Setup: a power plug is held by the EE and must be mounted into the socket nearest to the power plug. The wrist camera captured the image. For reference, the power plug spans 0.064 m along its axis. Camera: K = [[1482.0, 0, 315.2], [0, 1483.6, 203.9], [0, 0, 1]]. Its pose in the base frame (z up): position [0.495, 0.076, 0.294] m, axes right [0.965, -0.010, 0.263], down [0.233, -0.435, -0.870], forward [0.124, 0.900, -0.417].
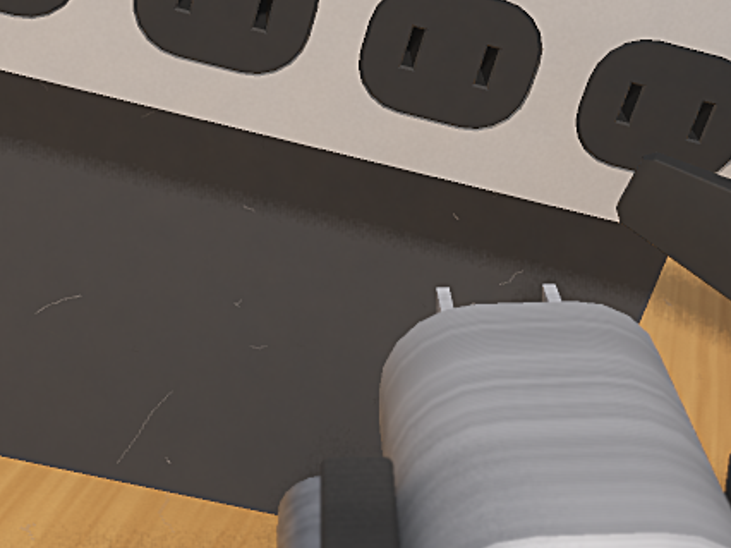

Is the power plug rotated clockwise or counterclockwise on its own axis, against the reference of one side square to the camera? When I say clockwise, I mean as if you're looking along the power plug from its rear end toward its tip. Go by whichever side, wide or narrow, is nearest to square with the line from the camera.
clockwise
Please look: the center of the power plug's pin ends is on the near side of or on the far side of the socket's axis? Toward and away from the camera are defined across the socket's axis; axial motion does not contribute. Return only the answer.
far side
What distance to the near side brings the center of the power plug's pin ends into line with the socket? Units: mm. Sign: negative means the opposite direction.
4
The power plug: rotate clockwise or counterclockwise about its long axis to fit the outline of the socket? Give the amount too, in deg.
17° clockwise
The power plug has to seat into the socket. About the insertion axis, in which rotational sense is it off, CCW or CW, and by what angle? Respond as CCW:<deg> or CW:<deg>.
CCW:17
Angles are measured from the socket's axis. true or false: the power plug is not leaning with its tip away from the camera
false
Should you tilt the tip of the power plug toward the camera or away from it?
toward
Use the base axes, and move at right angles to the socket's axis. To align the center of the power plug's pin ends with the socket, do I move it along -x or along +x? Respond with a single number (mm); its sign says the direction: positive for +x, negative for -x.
0
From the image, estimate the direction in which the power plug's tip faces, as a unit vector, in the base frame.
[0.00, 1.00, -0.04]
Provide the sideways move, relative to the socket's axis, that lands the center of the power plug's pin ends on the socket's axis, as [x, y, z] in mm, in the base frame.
[-0.2, 0.0, 5.1]
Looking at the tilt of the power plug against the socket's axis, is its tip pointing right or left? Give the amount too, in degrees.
1° left
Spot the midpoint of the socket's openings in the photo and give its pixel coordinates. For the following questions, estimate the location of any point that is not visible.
[450, 57]
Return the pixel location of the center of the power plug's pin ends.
[494, 308]
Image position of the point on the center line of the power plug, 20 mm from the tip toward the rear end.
[518, 394]
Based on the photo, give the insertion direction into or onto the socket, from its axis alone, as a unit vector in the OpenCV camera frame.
[-0.01, -0.44, 0.90]
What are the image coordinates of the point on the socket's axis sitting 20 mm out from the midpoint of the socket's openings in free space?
[462, 103]
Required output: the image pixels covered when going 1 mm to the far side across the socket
5.7
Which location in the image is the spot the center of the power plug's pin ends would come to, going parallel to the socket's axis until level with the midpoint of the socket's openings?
[442, 86]
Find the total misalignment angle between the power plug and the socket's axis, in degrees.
2
